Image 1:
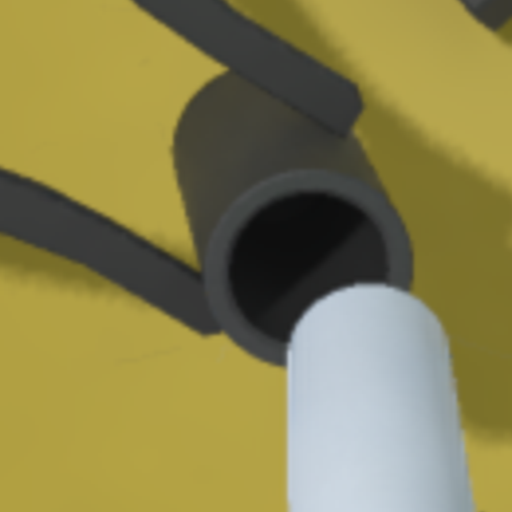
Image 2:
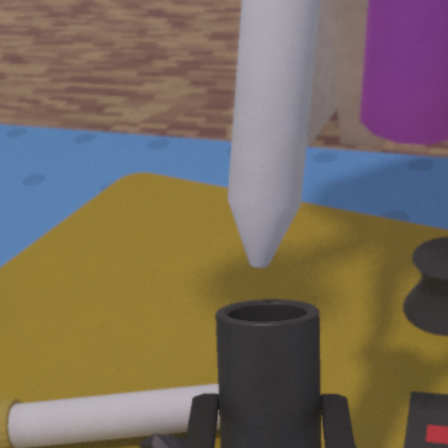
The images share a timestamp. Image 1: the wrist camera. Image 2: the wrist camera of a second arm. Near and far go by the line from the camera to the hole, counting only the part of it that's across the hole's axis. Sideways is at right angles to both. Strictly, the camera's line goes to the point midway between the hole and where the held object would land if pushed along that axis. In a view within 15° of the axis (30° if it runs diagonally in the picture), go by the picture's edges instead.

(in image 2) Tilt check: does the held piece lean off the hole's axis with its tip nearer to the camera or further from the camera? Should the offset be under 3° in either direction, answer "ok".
further
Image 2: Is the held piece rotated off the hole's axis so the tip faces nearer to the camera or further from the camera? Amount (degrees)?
further, 4°
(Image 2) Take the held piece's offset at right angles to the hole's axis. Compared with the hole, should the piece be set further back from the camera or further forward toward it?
Further forward
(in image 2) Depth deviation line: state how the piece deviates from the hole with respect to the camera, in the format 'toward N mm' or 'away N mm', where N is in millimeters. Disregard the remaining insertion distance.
away 4 mm
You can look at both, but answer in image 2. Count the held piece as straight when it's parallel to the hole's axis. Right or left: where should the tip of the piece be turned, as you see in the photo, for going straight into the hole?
right
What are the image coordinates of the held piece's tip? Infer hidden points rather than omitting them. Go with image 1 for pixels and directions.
(364, 304)
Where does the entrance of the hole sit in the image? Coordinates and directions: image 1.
(310, 272)
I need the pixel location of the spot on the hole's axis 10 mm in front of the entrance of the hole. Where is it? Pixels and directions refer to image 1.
(321, 301)
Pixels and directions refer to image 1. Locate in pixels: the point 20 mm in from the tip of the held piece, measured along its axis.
(370, 383)
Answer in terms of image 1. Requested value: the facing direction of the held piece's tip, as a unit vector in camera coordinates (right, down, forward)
[-0.07, -0.37, 0.93]
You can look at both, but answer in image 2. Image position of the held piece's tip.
(258, 265)
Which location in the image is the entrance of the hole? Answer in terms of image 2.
(267, 310)
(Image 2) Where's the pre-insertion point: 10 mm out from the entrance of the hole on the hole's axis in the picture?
(266, 265)
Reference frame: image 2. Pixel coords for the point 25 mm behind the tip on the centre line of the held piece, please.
(268, 153)
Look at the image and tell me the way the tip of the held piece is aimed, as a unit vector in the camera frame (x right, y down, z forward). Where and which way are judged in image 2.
[-0.09, 0.97, 0.23]
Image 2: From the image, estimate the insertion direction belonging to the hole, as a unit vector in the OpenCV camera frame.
[0.02, 0.99, 0.17]
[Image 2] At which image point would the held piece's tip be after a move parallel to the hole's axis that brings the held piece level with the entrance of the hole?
(260, 306)
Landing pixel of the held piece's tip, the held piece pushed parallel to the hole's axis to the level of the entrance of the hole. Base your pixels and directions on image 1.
(352, 277)
